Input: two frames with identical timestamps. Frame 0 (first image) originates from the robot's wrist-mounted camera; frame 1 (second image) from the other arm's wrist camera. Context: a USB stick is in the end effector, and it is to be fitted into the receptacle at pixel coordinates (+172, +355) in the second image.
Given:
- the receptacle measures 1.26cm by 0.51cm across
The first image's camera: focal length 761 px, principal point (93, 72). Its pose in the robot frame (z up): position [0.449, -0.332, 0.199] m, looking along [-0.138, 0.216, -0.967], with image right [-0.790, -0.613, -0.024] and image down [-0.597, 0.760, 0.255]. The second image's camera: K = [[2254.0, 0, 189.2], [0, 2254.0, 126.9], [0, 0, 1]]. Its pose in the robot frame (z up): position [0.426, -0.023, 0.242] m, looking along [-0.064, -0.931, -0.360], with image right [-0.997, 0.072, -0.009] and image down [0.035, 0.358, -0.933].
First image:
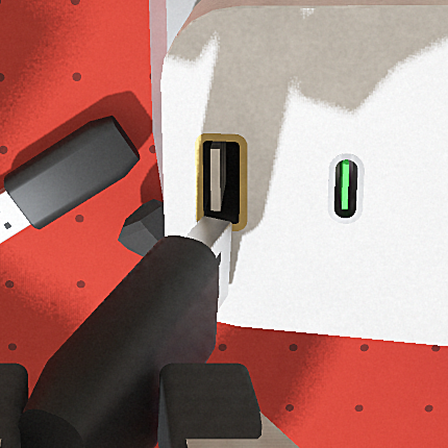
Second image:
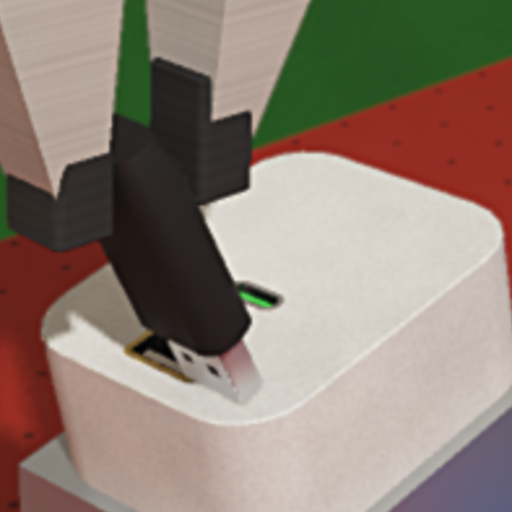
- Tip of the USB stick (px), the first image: (215, 255)
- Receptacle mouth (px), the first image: (221, 182)
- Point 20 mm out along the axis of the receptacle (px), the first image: (207, 249)
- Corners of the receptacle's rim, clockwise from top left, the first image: (202, 140), (239, 141), (239, 224), (203, 222)
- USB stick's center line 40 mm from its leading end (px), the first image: (86, 429)
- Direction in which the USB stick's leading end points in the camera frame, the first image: [0.47, -0.24, 0.85]
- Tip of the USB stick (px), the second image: (224, 380)
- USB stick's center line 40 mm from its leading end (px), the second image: (123, 173)
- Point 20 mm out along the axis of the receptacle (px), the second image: (148, 237)
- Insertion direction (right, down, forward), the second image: [0.16, 0.86, 0.49]
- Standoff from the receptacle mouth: 0.7 mm
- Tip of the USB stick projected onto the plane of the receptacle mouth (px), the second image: (225, 384)
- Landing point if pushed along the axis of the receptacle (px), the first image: (216, 253)

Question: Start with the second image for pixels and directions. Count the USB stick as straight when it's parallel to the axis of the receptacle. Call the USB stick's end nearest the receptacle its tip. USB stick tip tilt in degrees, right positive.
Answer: 11

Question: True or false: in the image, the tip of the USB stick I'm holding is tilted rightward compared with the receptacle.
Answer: True

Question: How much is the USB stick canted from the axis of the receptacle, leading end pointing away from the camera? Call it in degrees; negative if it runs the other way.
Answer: +8

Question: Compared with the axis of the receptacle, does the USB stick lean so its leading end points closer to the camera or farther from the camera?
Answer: Farther

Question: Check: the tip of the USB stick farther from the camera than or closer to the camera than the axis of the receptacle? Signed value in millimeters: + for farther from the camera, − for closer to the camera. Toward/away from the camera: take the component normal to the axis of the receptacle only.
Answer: -9.2

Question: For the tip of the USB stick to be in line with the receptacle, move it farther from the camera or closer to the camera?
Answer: Farther

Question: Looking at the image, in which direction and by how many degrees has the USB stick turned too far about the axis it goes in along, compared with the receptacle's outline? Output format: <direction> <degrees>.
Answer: clockwise 3

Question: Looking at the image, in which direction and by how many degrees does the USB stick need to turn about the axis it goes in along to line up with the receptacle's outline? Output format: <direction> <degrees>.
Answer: counterclockwise 3

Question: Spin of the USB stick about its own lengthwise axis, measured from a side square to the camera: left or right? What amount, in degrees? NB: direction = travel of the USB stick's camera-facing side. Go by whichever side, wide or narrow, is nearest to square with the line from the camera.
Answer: Right, 27 deg

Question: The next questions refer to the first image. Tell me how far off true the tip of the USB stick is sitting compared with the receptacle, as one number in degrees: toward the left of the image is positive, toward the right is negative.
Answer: -14°

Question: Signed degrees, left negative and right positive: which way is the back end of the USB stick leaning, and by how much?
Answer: -14°
